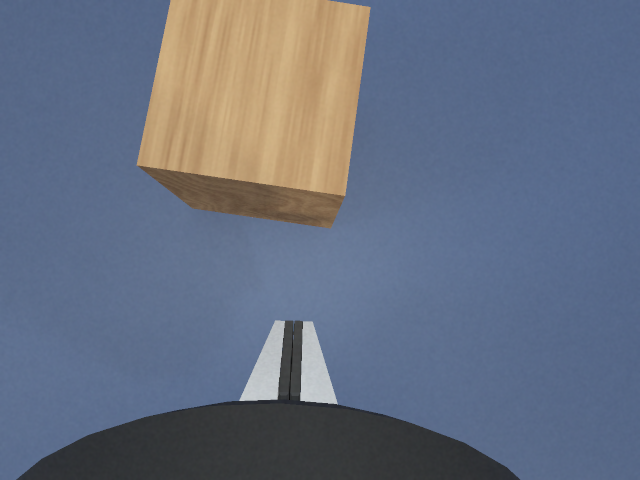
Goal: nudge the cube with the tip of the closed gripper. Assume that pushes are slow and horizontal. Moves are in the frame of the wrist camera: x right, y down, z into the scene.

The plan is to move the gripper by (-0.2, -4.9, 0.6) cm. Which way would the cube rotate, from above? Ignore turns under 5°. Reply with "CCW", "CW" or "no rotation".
CCW
